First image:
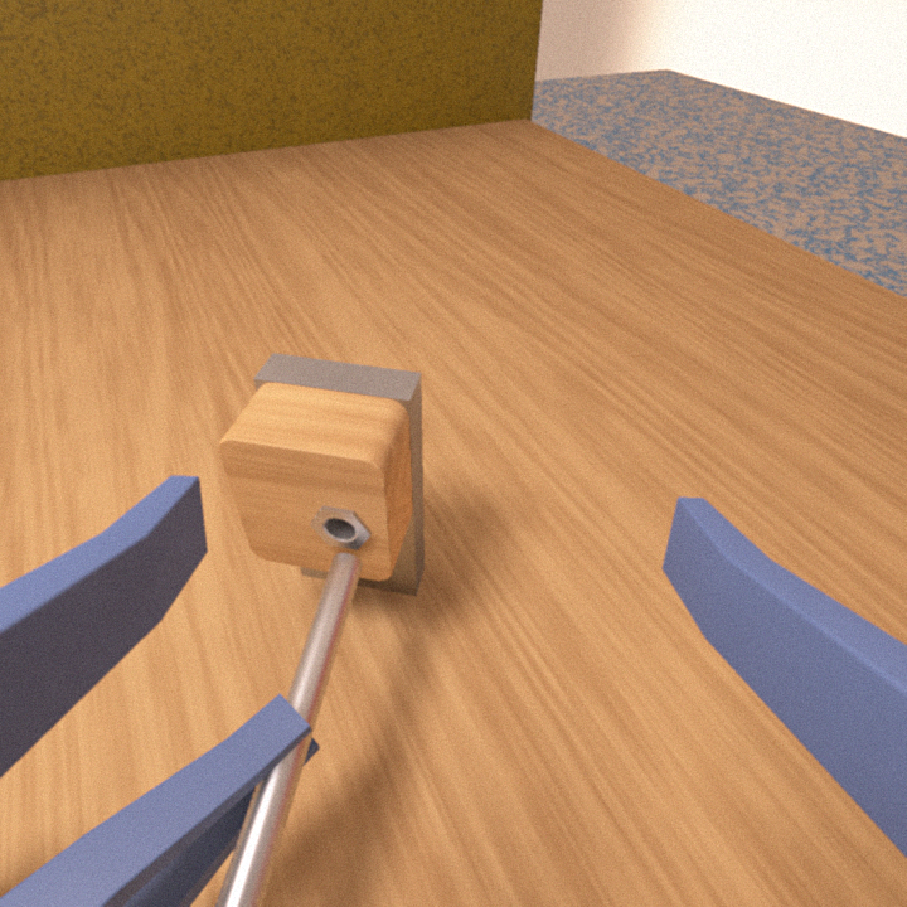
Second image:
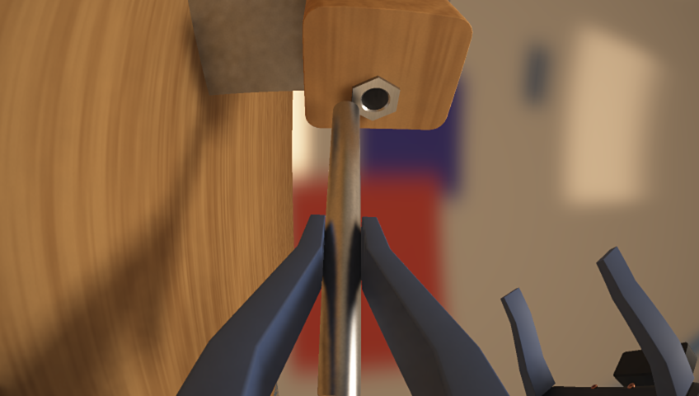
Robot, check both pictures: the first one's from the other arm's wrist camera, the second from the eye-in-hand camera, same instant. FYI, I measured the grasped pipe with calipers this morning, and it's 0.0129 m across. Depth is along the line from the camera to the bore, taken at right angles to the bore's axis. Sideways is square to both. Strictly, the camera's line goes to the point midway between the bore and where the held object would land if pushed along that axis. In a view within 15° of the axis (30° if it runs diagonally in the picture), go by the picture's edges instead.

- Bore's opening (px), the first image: (339, 530)
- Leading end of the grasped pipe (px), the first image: (347, 561)
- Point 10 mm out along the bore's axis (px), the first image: (331, 548)
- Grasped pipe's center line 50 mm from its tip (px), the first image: (311, 675)
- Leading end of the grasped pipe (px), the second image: (346, 111)
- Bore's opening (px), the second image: (375, 100)
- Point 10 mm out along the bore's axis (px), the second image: (377, 112)
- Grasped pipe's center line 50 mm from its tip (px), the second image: (343, 196)
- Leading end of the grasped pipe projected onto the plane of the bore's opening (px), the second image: (345, 105)
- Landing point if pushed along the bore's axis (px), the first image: (351, 553)
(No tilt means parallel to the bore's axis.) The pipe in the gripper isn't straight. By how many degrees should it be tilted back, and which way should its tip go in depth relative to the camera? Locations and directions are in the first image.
3°, tip away from the camera
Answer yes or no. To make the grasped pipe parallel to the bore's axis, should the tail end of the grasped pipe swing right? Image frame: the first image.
No
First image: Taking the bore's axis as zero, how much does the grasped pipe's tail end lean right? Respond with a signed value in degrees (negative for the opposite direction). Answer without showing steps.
4
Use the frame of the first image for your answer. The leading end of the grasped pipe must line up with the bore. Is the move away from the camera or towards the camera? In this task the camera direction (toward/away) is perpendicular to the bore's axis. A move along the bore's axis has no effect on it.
Towards
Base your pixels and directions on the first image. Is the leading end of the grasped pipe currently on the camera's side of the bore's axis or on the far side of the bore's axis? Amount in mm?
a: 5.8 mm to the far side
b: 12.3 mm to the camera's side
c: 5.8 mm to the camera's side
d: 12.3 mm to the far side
d
